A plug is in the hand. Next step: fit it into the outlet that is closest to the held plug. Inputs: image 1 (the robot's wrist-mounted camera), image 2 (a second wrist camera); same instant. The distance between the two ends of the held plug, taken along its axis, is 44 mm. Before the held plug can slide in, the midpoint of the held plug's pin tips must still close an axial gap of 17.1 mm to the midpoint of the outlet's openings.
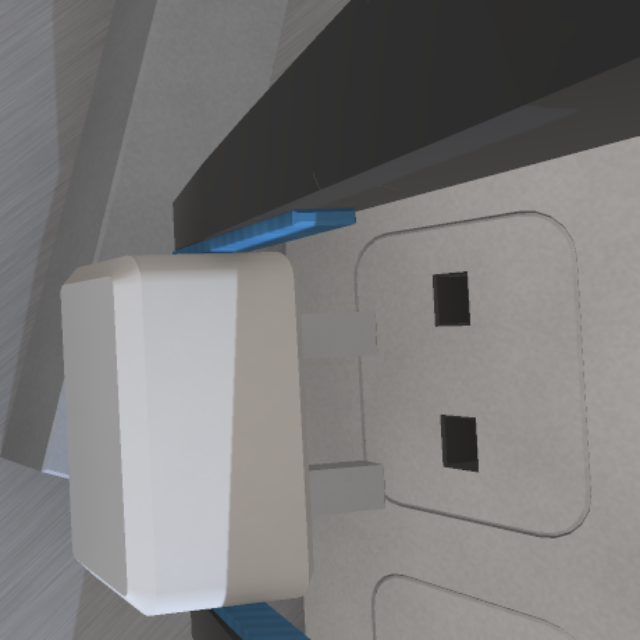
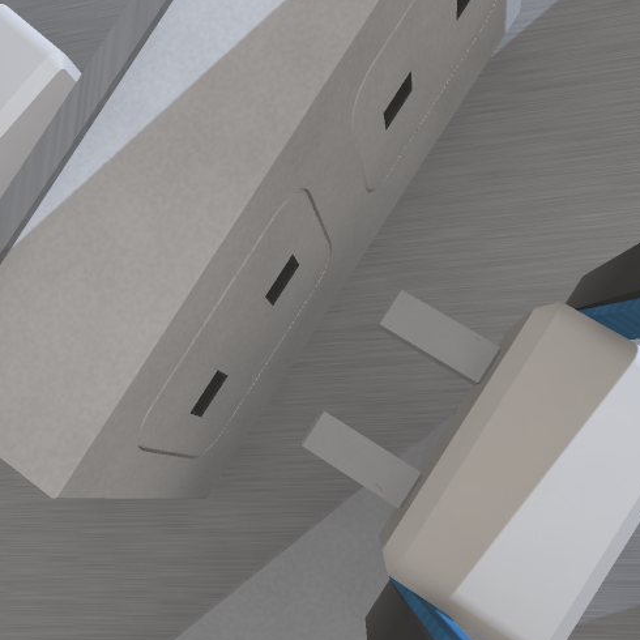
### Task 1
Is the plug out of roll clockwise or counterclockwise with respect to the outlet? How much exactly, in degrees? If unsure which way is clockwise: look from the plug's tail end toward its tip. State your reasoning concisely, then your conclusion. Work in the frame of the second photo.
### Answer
Across its tip, its midline runs from [300, 444] to [398, 290]
Matched to the outlet, that would run from [300, 444] to [398, 290]
So it's rolled about 0°
=> 0°
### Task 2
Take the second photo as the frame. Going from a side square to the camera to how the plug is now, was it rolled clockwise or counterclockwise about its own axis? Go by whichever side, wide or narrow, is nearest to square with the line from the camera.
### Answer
clockwise
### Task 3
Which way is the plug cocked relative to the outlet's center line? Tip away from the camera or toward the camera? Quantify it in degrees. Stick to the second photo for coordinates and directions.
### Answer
toward, 7°
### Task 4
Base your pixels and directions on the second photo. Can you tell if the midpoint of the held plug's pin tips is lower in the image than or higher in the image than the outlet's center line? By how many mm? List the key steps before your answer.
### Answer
Tip at [349, 367], outlet at [246, 337]
Gap along the axis ≈ 17.1 mm
Pushed straight in, it lands at [260, 313]
Its miss has a component of 28.0 px up in the image
Scale that way ≈ 6.16 px/mm
Offset = 28.0 / 6.16 = 4.5 mm
=> higher, 4.5 mm
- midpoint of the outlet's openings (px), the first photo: [455, 371]
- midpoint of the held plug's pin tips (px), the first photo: [372, 408]
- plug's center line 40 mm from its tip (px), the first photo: [116, 426]
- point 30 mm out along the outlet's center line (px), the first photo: [296, 381]
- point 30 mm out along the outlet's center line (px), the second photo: [405, 437]
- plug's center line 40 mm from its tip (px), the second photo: [585, 512]
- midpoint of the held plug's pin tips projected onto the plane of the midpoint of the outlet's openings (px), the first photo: [460, 400]
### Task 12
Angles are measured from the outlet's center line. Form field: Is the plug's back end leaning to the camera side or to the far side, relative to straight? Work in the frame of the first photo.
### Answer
The back end leans 7° to the far side.
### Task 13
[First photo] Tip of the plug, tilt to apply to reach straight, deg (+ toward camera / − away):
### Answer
-7°
